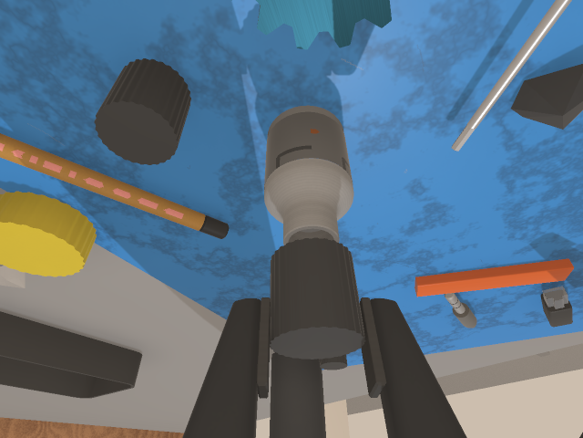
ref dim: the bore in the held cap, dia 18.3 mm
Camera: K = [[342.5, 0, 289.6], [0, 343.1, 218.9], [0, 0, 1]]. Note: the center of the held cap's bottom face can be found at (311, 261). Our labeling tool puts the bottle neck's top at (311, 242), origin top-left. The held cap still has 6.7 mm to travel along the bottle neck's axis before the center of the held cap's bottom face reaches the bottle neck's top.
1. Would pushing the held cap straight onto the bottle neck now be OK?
Yes. It's lined up and straight, so guide it straight on.

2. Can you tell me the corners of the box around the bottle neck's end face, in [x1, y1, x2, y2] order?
[283, 225, 339, 257]

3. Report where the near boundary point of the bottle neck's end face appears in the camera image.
(310, 225)

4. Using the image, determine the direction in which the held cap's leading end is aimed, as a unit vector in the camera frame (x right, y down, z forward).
[-0.02, -0.78, 0.62]

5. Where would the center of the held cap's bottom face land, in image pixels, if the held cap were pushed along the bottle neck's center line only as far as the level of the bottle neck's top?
(310, 242)

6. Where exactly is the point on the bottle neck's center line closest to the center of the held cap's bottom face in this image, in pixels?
(312, 261)

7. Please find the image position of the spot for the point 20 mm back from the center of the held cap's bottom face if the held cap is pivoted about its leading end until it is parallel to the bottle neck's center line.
(314, 328)
